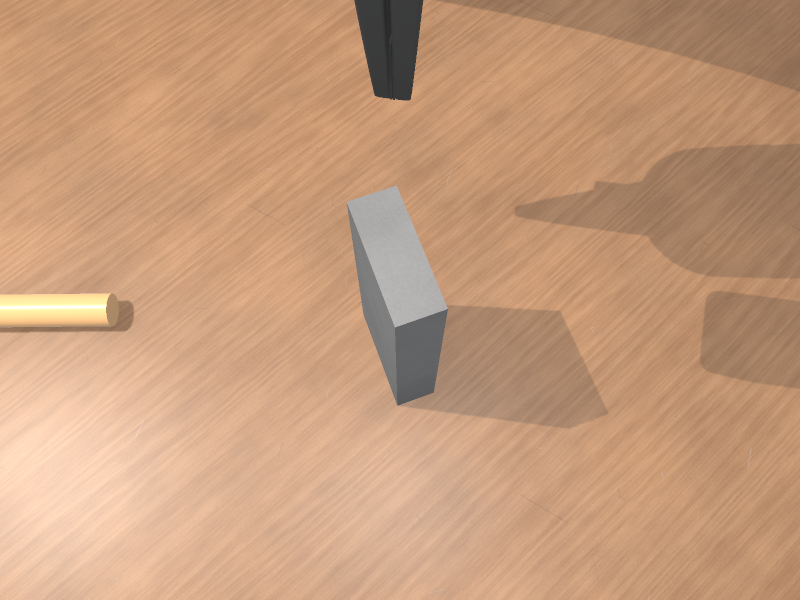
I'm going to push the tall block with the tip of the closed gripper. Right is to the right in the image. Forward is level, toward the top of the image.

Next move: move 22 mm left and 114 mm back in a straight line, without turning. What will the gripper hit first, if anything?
The tall block
